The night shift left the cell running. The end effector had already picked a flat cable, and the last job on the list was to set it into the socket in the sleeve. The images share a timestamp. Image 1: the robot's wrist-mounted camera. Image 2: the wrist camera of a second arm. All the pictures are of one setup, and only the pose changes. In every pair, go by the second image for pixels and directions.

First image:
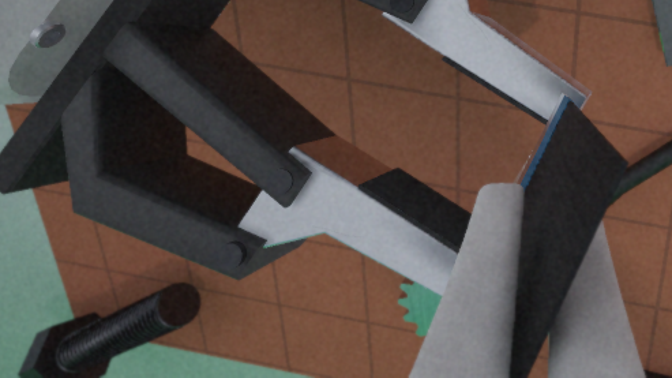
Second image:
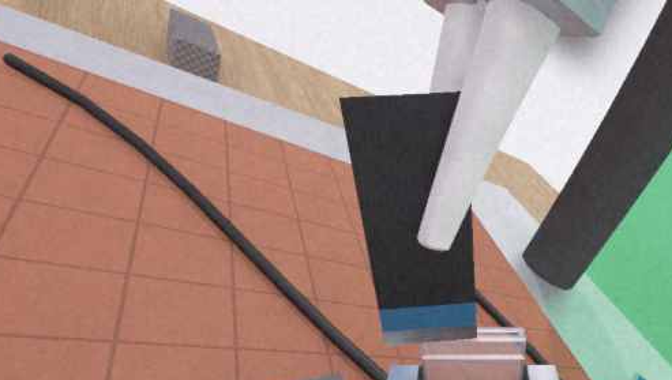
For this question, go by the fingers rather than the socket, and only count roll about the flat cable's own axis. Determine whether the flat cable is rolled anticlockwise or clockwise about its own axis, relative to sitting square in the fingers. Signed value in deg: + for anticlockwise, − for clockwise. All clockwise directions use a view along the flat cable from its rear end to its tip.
-24
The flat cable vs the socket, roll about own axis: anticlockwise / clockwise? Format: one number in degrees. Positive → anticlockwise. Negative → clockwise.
+5
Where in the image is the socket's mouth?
x=472, y=333

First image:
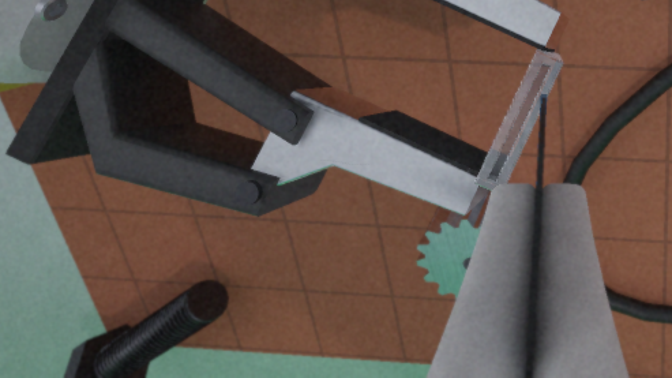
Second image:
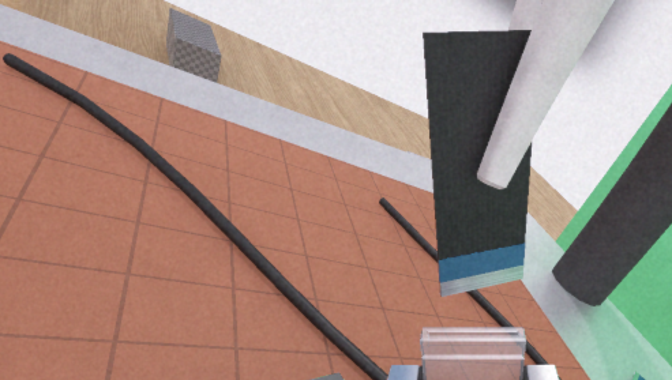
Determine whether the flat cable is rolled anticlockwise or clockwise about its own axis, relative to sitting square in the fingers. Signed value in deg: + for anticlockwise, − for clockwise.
0
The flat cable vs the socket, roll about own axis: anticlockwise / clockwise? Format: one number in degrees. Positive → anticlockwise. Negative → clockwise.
+22
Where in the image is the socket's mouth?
x=472, y=333

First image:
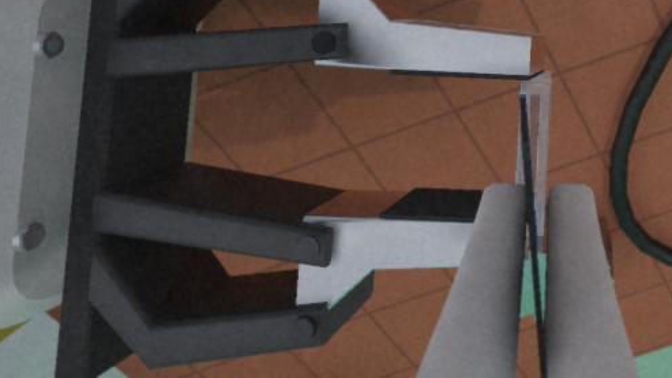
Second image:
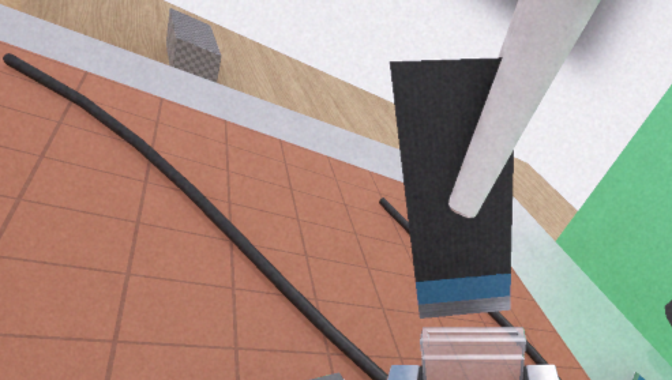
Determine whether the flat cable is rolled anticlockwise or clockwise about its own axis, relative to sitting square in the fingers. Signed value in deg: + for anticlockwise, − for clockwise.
+8
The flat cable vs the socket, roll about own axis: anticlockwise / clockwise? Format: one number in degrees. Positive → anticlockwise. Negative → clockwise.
+8
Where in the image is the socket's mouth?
x=472, y=333

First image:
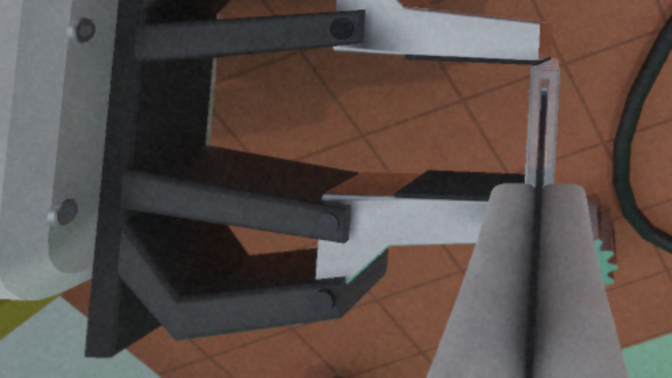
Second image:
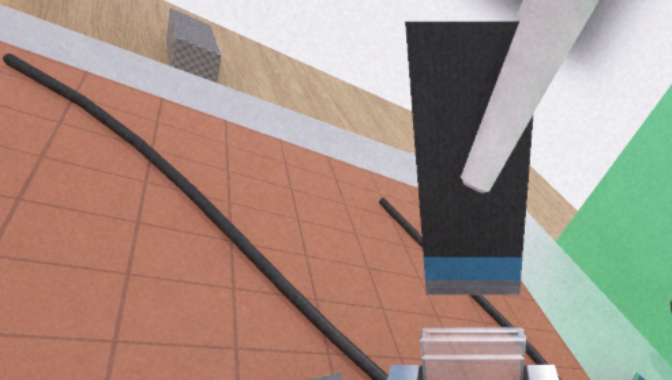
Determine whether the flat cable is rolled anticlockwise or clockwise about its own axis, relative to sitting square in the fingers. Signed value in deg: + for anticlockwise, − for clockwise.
0
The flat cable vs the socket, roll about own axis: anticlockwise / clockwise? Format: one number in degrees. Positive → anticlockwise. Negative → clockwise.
0
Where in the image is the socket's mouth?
x=472, y=333

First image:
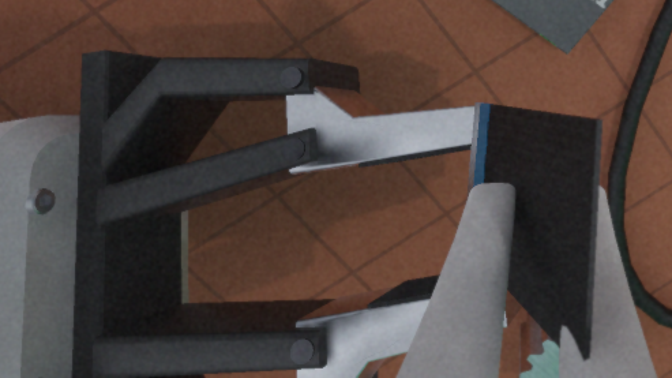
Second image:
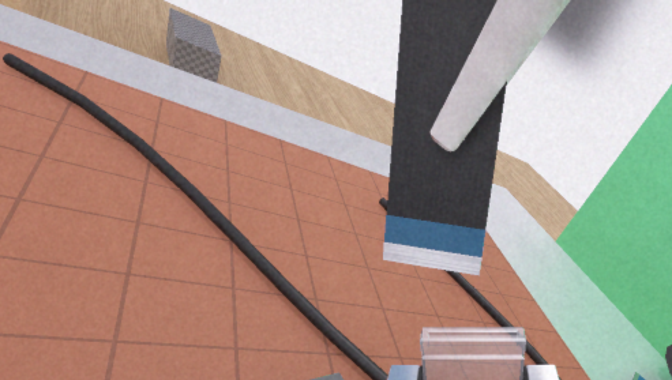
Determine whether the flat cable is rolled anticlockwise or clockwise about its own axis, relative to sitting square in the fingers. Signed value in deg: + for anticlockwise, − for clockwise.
-1
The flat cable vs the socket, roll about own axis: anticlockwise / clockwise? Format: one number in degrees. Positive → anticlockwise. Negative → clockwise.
-11
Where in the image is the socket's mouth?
x=472, y=333
